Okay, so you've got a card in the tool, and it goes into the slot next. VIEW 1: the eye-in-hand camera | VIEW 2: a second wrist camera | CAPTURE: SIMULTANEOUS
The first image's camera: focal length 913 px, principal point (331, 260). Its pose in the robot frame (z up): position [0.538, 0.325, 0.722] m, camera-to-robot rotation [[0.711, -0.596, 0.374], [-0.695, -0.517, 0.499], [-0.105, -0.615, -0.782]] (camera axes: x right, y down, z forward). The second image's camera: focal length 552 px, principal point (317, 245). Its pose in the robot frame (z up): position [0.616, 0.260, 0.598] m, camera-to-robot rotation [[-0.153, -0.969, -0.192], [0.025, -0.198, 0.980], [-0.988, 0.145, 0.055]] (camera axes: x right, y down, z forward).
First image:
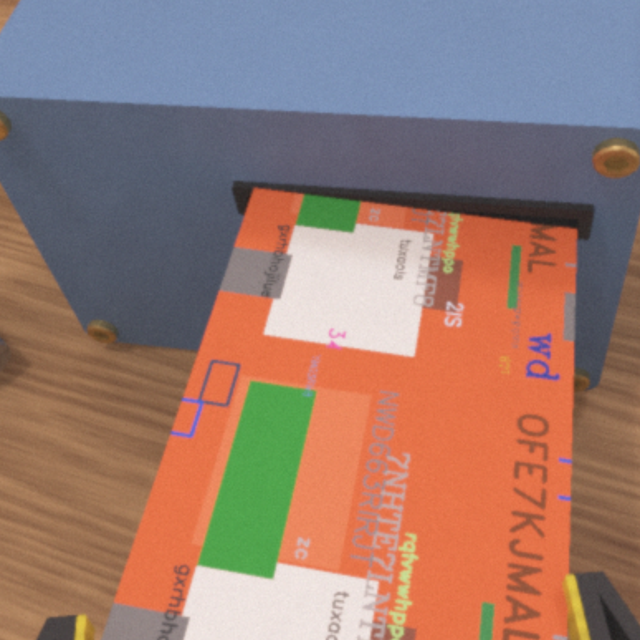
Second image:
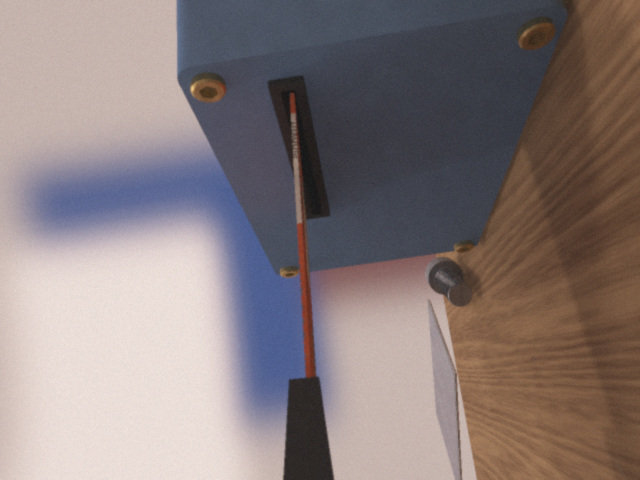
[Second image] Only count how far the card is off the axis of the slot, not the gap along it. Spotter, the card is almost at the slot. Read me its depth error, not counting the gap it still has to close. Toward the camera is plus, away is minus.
+0.9 mm
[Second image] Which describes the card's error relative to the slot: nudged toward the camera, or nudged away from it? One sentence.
It's nudged toward the camera.
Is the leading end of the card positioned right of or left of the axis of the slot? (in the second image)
Left
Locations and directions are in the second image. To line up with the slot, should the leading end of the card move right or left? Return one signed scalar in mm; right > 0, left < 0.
1.5
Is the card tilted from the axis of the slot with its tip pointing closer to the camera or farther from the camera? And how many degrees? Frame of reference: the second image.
0°
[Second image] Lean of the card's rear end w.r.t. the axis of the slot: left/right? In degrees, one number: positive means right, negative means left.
-3
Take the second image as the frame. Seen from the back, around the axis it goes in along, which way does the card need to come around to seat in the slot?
Counterclockwise
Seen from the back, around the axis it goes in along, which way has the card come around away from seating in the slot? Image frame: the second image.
Clockwise
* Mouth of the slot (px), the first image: (406, 213)
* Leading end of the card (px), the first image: (411, 209)
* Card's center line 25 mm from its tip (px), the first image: (389, 329)
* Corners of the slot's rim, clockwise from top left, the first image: (245, 196), (578, 219), (577, 230), (248, 207)
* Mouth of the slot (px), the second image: (305, 164)
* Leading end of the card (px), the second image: (299, 164)
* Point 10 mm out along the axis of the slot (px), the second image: (309, 199)
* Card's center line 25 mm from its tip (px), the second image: (304, 257)
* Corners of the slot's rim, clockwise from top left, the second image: (280, 92), (294, 89), (322, 214), (312, 215)
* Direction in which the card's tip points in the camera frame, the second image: [-0.07, -0.91, 0.40]
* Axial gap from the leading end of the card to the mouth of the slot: 0.3 mm
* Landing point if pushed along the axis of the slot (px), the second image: (299, 163)
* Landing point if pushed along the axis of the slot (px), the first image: (412, 207)
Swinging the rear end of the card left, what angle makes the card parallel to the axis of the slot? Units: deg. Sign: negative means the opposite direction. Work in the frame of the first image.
0
